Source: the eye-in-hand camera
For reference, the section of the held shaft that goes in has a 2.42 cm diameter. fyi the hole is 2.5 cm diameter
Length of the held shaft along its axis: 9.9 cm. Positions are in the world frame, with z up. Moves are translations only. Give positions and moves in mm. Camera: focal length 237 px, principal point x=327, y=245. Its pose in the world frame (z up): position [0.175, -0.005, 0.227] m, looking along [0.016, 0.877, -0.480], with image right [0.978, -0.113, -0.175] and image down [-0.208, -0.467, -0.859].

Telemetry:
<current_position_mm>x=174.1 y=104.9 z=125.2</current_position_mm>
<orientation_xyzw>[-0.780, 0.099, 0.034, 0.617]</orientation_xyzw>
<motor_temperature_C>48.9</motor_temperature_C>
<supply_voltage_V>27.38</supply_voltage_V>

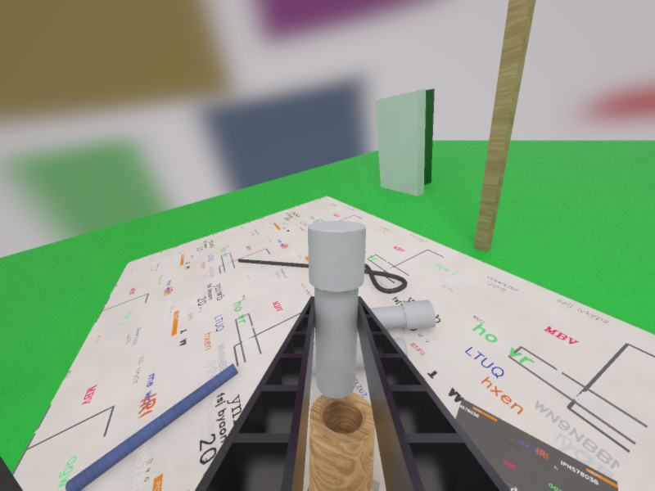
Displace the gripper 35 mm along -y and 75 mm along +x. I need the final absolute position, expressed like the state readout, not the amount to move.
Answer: x=249.1 y=69.9 z=125.2
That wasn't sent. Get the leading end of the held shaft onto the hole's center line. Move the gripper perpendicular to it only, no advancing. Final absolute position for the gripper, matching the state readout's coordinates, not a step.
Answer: x=178.7 y=103.9 z=124.4
